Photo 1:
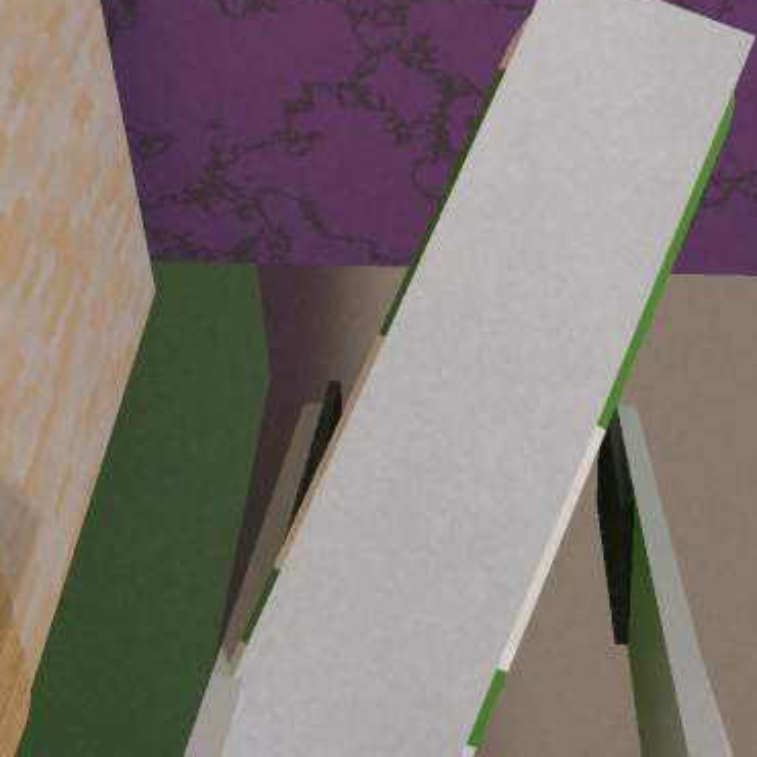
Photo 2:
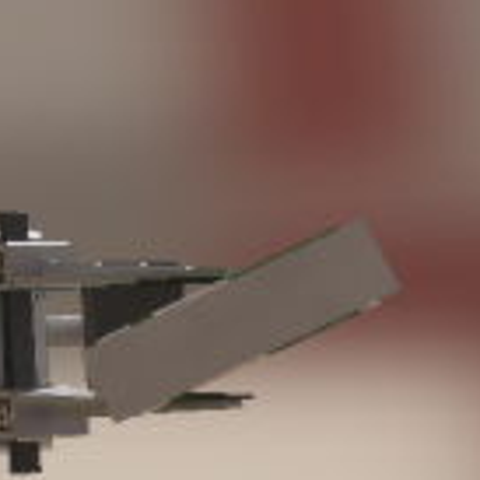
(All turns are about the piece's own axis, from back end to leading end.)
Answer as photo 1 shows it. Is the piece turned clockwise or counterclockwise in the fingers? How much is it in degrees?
Clockwise, 23°
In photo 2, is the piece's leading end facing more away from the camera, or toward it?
Toward
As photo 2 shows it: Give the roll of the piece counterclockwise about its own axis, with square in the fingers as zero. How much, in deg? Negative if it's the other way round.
23
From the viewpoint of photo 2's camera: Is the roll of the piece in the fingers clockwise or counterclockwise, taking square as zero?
Counterclockwise
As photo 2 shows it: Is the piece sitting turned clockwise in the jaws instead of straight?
No
